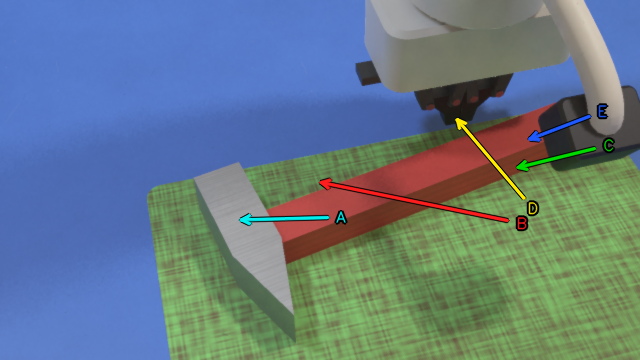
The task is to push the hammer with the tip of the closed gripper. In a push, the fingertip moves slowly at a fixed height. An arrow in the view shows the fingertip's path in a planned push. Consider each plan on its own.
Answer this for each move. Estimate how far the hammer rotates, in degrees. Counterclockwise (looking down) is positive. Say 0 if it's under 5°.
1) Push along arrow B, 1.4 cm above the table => 38
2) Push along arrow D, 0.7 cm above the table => 22
